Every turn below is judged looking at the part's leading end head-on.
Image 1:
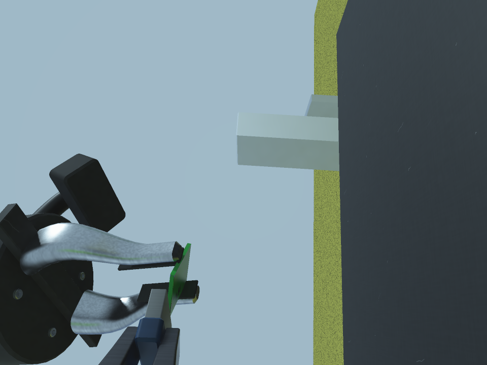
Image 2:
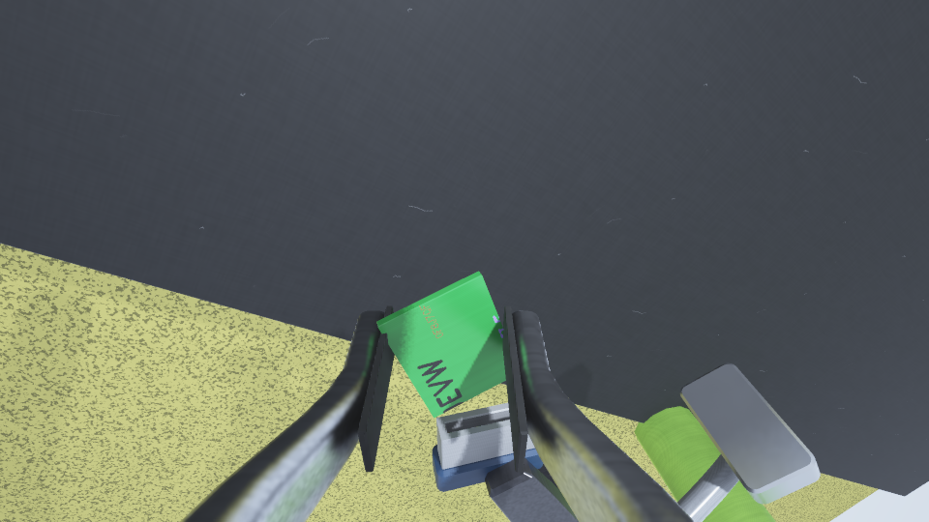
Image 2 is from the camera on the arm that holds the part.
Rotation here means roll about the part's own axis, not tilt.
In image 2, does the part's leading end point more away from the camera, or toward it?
Away

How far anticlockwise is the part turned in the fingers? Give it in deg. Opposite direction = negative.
-19

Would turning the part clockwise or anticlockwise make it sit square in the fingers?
Anticlockwise
